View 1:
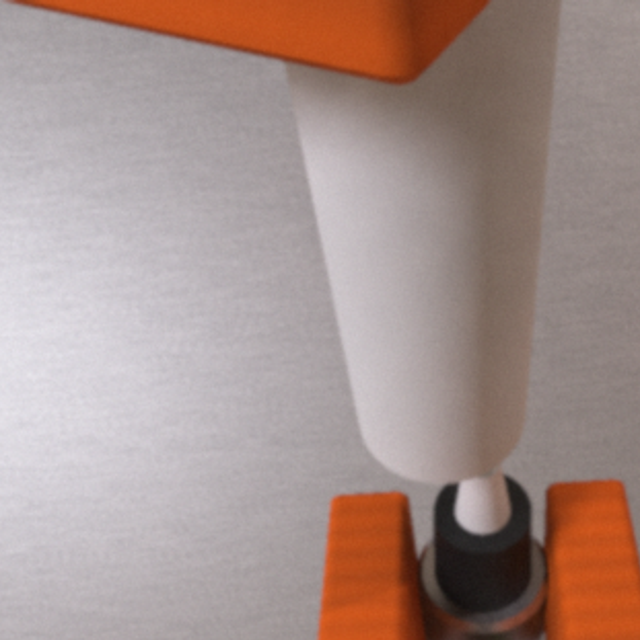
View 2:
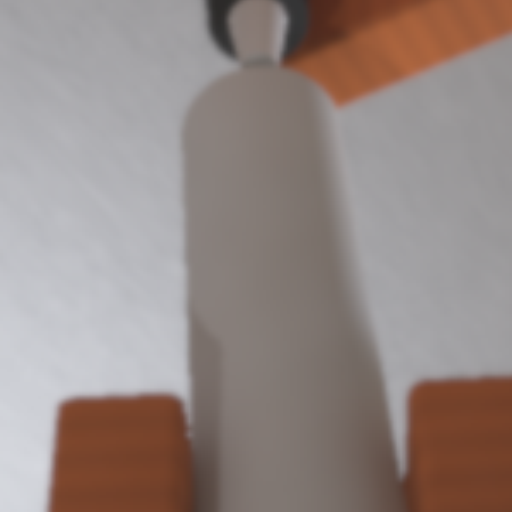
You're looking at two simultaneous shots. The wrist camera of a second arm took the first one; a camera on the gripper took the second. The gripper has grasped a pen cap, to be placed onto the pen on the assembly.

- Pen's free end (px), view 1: (482, 463)
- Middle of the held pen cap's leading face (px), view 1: (442, 415)
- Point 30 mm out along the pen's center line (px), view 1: (479, 40)
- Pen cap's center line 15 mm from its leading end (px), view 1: (432, 250)
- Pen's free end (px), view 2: (259, 68)
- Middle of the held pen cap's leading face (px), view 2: (260, 133)
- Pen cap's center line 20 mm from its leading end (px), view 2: (279, 317)
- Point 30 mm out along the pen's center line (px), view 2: (268, 364)
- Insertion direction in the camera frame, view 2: [-0.01, -0.73, 0.68]
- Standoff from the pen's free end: 3.6 mm
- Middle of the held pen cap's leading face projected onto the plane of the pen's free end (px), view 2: (259, 104)
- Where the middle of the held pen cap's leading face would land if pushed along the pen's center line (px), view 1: (444, 447)
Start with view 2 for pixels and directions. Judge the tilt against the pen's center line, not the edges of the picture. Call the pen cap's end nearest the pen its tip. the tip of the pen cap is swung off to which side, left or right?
left
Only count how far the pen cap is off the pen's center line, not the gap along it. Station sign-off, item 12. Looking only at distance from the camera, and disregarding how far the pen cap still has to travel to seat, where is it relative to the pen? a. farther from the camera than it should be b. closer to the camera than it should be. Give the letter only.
a
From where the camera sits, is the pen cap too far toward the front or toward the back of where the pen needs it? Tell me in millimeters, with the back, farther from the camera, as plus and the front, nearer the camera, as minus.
+3.1 mm
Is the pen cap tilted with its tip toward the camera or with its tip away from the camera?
It's tilted 2° with its tip away from the camera.
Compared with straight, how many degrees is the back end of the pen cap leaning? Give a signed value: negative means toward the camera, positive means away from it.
-2°
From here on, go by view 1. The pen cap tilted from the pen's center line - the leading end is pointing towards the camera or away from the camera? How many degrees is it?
3° away
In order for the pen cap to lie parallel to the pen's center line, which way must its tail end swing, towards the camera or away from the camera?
Away
